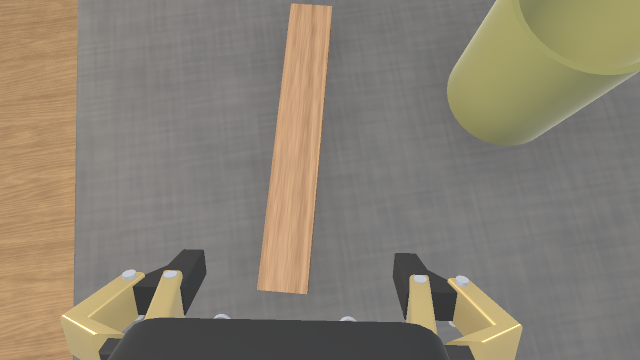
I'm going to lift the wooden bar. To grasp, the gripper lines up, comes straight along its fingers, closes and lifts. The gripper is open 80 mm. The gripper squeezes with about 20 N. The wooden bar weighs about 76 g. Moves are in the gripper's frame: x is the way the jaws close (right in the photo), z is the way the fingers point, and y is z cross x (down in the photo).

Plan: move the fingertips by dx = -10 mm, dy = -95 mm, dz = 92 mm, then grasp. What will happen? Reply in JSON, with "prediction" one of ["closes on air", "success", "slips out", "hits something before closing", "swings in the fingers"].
{"prediction": "closes on air"}

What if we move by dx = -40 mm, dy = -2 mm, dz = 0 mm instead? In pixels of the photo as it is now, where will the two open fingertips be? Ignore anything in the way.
[111, 257] and [298, 260]

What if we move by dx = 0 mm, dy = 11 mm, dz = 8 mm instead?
[213, 272] and [388, 275]

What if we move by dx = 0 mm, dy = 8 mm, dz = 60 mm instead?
[237, 216] and [375, 219]

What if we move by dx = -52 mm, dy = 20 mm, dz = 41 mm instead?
[136, 249] and [282, 252]
